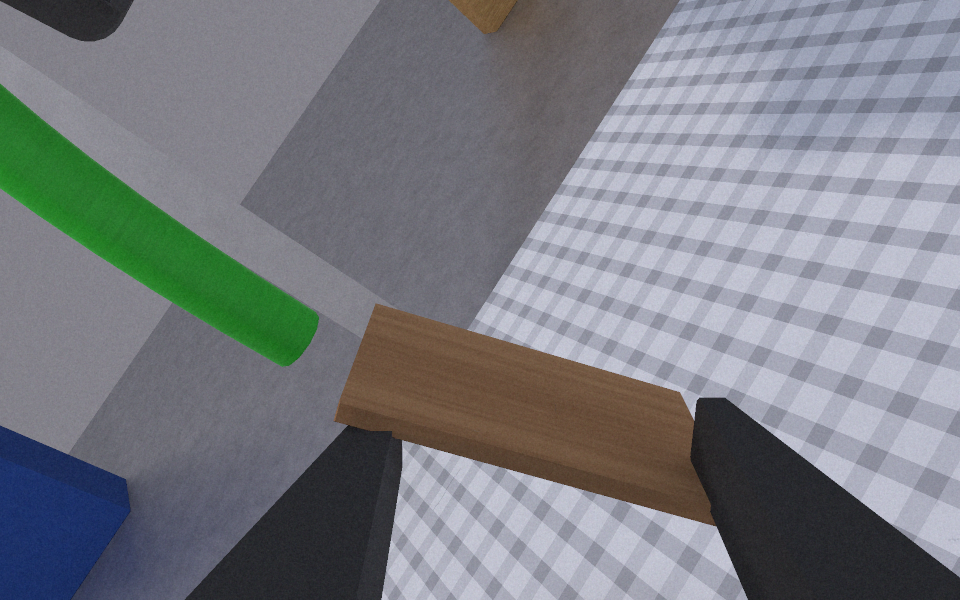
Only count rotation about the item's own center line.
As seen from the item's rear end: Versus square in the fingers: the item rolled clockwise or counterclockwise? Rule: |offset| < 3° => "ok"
clockwise
